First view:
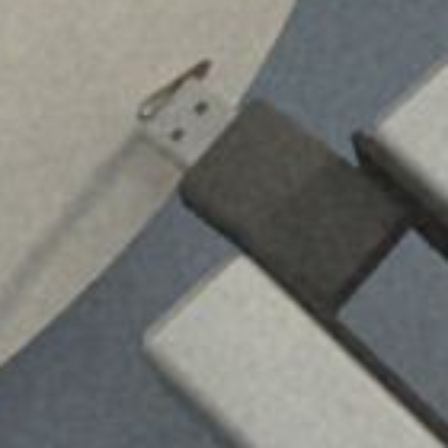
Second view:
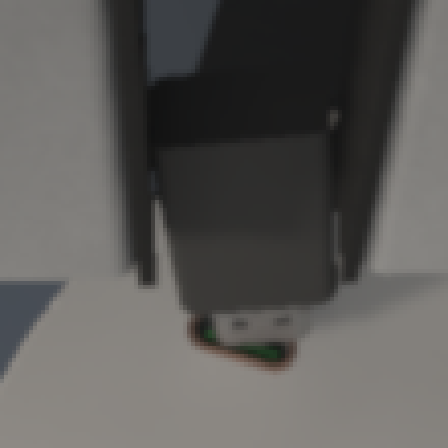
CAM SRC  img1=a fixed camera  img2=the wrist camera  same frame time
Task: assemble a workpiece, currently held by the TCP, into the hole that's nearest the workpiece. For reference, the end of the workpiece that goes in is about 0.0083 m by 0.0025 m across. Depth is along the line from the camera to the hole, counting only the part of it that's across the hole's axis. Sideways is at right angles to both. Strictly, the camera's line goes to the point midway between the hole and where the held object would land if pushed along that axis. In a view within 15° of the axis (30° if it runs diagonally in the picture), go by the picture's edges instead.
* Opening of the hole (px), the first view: [174, 89]
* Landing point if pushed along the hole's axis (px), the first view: [161, 103]

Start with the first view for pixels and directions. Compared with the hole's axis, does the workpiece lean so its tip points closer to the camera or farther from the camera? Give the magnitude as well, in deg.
Closer, 4°

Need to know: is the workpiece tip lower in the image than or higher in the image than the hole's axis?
Lower
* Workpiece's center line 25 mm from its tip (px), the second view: [239, 117]
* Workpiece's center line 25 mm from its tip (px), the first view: [361, 257]

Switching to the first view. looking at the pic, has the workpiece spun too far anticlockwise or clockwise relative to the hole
anticlockwise

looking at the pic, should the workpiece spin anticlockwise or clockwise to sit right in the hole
clockwise

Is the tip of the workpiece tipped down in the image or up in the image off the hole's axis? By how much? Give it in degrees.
Down, 5°

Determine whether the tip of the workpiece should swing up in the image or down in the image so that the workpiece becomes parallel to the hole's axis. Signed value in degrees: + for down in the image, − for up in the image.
-5
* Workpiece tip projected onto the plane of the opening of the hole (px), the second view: [262, 335]
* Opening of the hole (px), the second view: [242, 339]
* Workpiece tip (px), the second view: [263, 331]
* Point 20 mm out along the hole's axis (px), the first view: [314, 221]
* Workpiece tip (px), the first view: [165, 106]
